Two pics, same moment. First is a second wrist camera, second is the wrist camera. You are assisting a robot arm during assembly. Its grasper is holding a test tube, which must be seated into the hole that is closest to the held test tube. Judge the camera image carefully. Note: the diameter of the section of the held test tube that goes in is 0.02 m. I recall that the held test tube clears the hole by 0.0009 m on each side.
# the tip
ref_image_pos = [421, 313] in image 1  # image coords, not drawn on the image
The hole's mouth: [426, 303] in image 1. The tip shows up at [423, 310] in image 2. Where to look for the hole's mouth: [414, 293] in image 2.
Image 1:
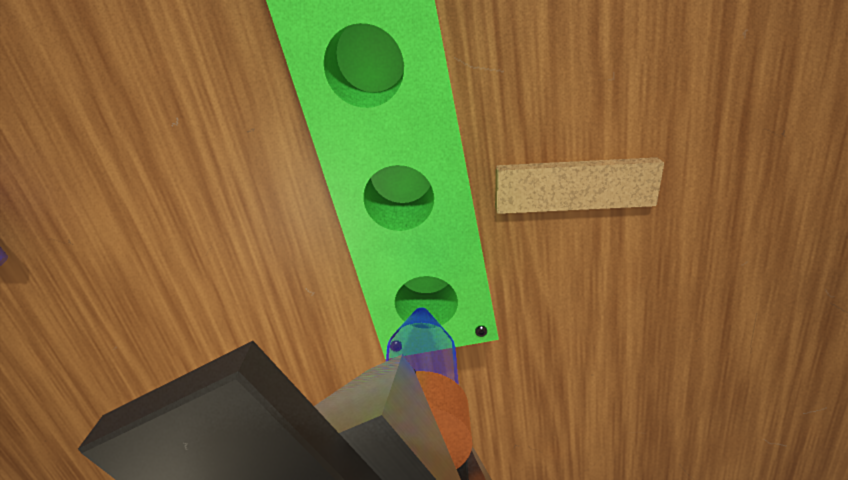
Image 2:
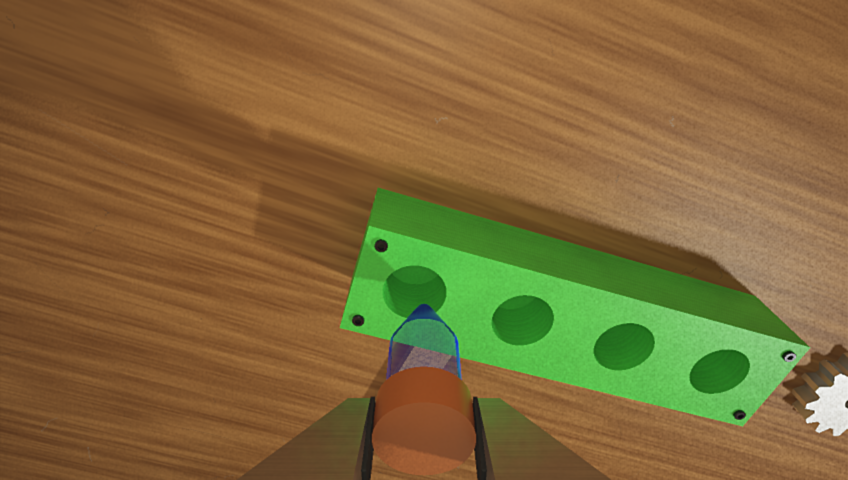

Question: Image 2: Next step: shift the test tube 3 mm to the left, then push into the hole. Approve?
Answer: Yes. It's already straight, so go ahead.
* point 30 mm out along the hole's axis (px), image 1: [426, 363]
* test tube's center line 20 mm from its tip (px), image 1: [421, 355]
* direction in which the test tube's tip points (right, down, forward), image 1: [0.00, -0.46, 0.89]
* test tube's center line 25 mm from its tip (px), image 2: [423, 363]
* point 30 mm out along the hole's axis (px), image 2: [412, 351]
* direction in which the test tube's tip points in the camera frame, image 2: [0.00, -0.46, 0.89]
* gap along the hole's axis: 10 mm
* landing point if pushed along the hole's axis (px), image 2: [423, 292]
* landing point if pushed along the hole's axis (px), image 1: [421, 296]
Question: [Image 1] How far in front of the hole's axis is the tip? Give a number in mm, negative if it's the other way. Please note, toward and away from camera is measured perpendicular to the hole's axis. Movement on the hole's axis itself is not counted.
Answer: 3
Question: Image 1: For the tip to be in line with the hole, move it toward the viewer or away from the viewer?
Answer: away
